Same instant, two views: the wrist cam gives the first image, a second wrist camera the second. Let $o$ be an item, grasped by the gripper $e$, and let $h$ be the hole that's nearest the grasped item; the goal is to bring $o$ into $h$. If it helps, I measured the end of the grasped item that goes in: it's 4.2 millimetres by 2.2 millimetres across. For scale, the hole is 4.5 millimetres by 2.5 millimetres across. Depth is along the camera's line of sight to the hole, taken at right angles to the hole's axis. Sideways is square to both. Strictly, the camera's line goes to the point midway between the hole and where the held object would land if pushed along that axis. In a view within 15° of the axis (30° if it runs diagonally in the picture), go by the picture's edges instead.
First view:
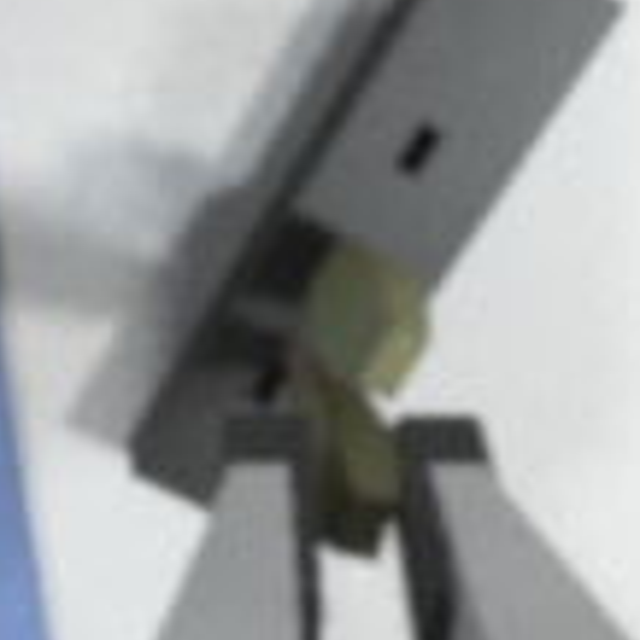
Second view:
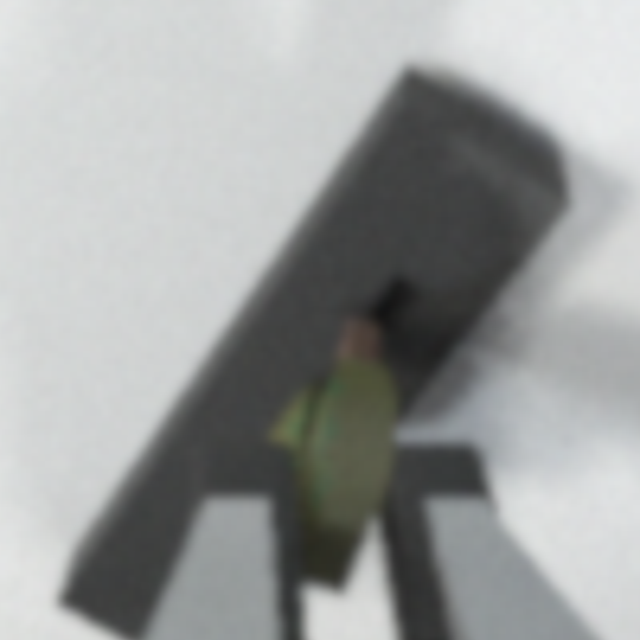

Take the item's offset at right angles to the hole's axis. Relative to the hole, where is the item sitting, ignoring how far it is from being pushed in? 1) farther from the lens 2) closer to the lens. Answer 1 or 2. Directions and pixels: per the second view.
1

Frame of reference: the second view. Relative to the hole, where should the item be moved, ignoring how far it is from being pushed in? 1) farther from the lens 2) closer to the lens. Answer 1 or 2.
2

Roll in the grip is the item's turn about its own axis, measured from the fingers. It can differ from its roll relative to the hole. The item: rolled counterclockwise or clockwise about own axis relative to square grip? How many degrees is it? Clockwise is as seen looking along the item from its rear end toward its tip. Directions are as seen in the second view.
Hard to tell from this view: probably between 24° clockwise and 7° counterclockwise. I'd look again from closer, or from another side.

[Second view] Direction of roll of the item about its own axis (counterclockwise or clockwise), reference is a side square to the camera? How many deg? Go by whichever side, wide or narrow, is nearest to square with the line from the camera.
Hard to tell from this view: somewhere between 31° clockwise and 0°. A closer look or another angle would help.

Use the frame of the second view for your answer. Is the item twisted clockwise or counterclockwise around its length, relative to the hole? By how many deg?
Unclear from this view: somewhere between 3° counterclockwise and 34° counterclockwise. I'd look again from closer, or from another side.

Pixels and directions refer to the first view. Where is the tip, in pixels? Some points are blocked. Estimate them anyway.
(303, 371)

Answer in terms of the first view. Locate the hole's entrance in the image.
(269, 384)

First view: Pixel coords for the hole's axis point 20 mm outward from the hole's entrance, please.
(302, 478)

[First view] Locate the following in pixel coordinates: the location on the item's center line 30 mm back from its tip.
(366, 527)

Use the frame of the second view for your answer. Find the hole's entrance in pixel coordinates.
(393, 302)

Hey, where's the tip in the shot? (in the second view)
(356, 345)

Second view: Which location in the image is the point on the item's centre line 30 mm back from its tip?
(333, 557)

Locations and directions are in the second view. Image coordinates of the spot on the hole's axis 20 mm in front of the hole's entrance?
(384, 429)

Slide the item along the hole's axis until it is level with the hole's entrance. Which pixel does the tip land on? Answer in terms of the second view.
(358, 328)

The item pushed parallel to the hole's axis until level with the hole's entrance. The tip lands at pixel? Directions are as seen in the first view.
(298, 359)
